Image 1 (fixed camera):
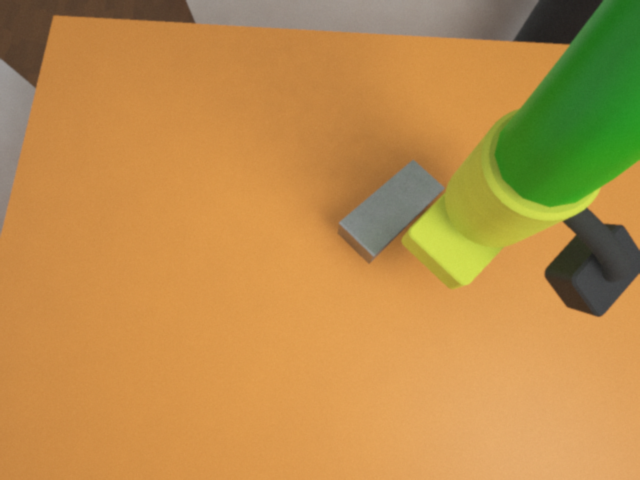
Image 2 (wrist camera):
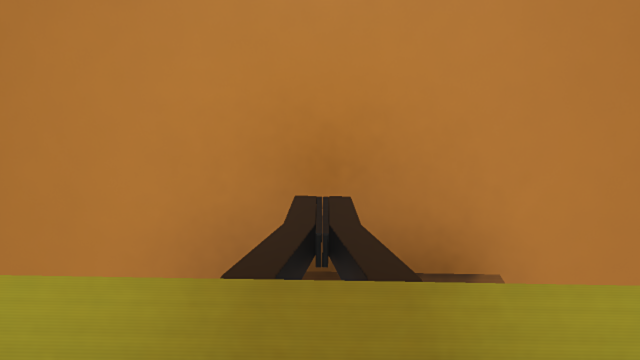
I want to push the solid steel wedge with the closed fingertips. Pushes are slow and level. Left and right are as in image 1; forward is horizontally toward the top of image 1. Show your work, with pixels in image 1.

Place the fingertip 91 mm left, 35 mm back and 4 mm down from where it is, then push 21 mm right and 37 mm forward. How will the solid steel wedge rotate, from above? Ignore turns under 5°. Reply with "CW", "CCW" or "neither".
Center of mass: [382, 218]
Path: [351, 273] to [373, 234]
The line of the push goes through the center of mass.
That leaves almost no lever to turn it.
Answer: neither
